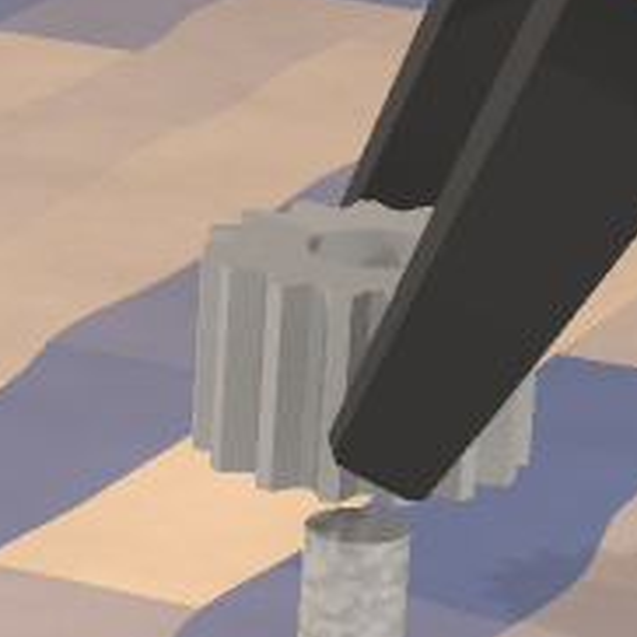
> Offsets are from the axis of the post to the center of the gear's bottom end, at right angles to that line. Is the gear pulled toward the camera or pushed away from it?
pushed
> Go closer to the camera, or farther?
Closer.
